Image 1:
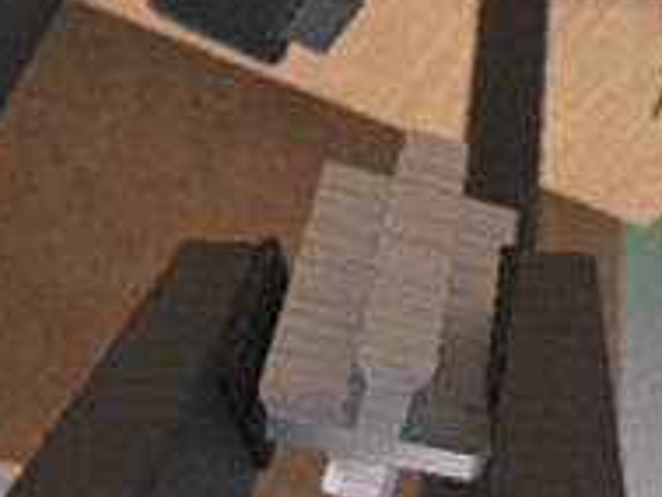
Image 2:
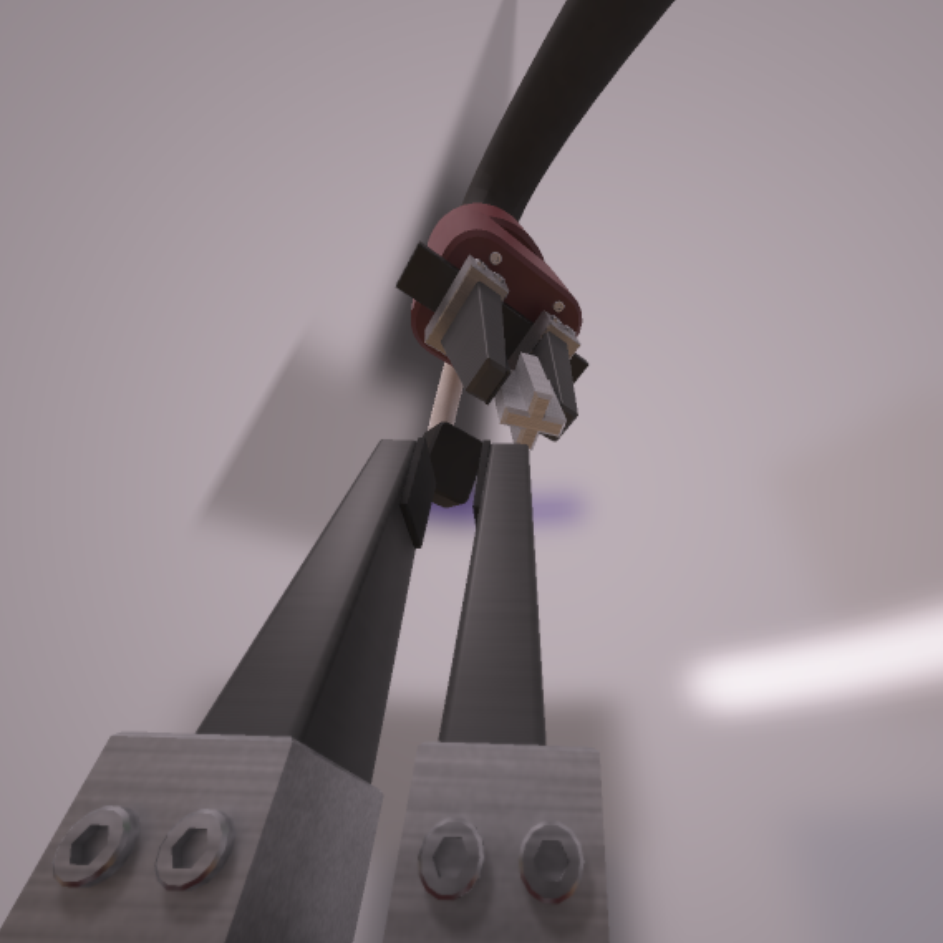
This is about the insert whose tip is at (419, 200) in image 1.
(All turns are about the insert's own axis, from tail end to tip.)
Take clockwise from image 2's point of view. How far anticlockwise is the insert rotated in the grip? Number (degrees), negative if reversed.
18

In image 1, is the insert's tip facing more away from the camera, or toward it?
away
